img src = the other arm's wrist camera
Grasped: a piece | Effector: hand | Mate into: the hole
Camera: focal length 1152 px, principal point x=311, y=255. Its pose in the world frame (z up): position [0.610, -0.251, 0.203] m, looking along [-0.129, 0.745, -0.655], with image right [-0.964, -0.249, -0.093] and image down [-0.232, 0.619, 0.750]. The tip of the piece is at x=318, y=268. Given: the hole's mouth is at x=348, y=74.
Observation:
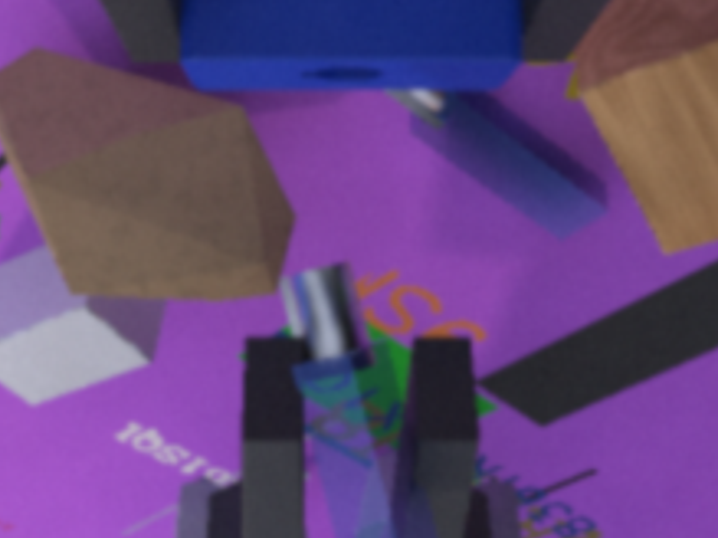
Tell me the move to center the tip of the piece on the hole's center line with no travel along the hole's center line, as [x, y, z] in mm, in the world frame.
[-3.8, -3.6, 1.6]

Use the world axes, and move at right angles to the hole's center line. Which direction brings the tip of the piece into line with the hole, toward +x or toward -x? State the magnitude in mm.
-x, 3.8 mm

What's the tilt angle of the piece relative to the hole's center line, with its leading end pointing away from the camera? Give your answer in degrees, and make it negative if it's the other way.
-1

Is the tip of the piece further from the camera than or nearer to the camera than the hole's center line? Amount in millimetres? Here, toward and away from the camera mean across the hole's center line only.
Unclear from this view: somewhere between 0.0 mm and 11.0 mm further. I'd look again from closer, or from another side.

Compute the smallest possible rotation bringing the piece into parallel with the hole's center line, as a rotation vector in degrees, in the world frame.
[-1, 11, -9]

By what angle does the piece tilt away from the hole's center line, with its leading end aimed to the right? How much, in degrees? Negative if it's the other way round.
-14

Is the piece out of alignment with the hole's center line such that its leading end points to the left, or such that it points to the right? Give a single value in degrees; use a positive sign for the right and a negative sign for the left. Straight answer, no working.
-14

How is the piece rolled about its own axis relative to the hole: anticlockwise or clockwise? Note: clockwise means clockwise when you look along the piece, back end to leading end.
anticlockwise
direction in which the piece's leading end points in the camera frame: [-0.25, -0.97, 0.02]
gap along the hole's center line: 28.9 mm
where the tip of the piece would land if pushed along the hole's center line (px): x=318, y=78
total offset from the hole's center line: 5.5 mm
